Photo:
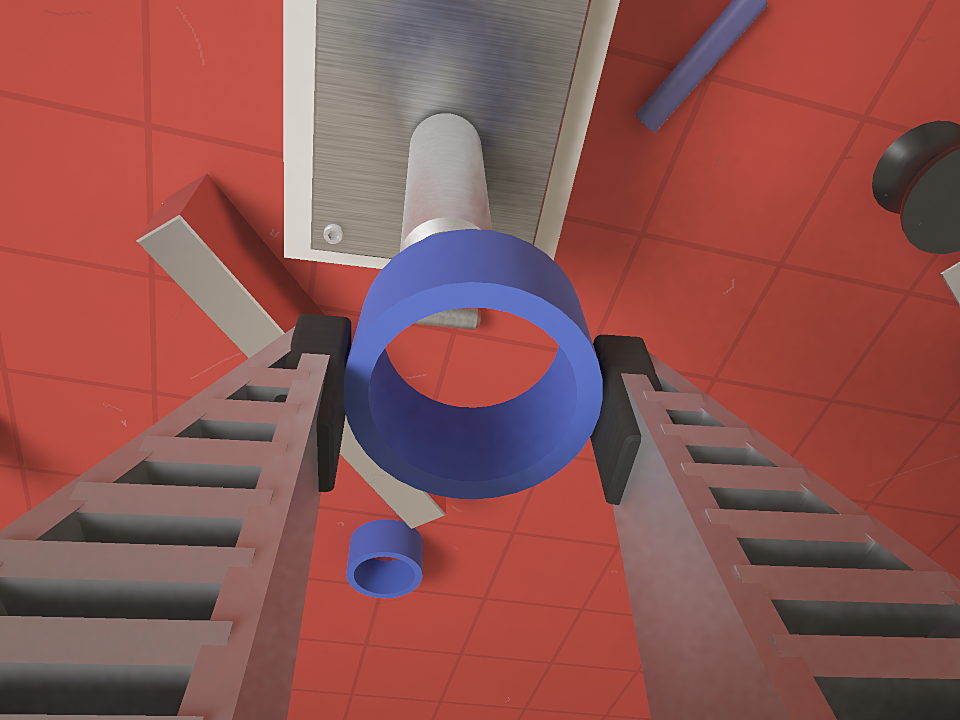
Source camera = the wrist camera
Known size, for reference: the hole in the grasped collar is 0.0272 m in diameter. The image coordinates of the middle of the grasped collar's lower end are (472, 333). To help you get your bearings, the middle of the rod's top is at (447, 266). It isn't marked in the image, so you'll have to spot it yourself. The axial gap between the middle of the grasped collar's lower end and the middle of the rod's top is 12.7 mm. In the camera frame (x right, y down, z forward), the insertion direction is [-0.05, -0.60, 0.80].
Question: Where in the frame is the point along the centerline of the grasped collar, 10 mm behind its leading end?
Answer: (472, 367)

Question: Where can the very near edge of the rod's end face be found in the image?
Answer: (446, 231)

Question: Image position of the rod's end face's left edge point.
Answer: (409, 267)

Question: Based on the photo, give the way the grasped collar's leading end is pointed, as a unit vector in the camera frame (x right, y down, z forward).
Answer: [-0.02, -0.51, 0.86]

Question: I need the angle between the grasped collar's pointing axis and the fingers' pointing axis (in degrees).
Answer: 7

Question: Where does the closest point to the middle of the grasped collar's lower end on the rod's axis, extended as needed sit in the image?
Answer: (448, 309)

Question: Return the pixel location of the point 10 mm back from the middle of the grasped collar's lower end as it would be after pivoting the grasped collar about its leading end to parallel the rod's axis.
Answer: (474, 374)

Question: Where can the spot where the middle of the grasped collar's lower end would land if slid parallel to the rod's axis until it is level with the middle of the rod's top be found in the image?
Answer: (469, 290)

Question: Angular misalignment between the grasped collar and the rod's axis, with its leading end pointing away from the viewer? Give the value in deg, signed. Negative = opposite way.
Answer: 7

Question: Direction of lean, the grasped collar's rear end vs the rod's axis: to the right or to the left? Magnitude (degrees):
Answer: 1° left

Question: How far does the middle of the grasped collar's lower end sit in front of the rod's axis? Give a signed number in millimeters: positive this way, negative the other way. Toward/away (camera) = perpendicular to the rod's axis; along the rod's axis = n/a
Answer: -4.7

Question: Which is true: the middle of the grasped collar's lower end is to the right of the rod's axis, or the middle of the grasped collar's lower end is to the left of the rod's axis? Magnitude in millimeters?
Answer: 3.4 mm right

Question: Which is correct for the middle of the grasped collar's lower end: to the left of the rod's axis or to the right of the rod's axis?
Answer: right

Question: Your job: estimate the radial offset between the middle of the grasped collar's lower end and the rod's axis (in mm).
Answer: 5.8
